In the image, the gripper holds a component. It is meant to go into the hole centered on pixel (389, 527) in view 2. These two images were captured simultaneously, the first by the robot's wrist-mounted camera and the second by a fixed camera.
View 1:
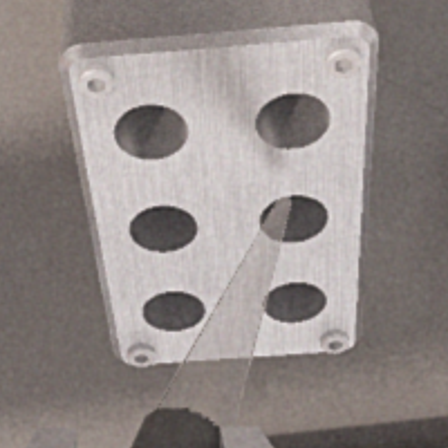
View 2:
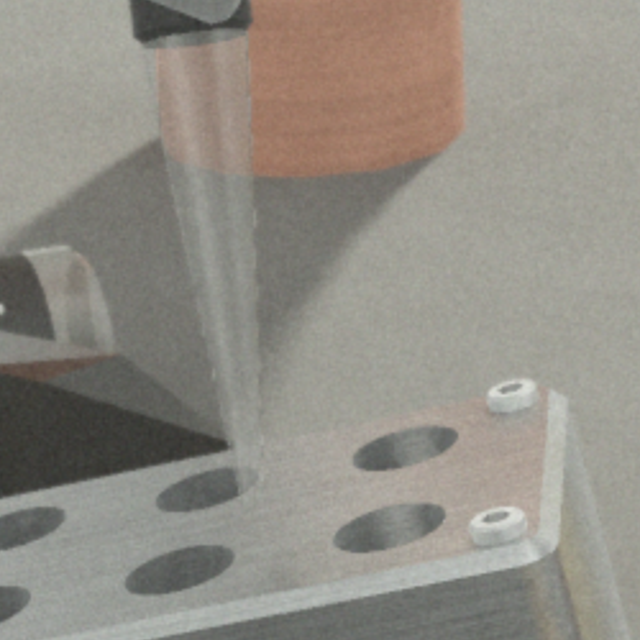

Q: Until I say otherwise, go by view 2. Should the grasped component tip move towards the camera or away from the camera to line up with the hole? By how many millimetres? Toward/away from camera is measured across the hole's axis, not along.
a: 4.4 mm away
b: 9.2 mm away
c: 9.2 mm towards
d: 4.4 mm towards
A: d
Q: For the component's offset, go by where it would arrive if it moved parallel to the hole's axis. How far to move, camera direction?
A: 4.4 mm toward the camera.
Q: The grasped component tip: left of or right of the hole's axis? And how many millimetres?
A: Left, 12.7 mm
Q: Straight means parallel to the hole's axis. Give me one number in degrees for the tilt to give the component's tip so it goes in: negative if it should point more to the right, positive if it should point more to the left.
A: -8.7°
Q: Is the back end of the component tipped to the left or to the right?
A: right
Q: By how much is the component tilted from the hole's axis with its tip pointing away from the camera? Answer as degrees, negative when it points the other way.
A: -19.2
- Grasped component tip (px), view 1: [284, 201]
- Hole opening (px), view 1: [292, 121]
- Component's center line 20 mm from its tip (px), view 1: [249, 286]
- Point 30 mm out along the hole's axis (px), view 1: [314, 266]
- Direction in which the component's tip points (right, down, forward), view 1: [0.33, -0.63, 0.70]
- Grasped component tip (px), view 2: [253, 508]
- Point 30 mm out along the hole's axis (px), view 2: [311, 250]
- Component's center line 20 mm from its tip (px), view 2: [228, 313]
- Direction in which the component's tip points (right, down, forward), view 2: [0.12, 0.99, -0.10]
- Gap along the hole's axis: 4.2 mm
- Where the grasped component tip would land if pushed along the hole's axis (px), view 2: [264, 546]
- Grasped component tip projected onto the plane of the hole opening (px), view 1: [282, 183]
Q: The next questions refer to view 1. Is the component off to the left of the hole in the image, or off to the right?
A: It's off to the left.
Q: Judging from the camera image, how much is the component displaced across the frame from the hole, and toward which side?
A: 3.1 mm toward the left
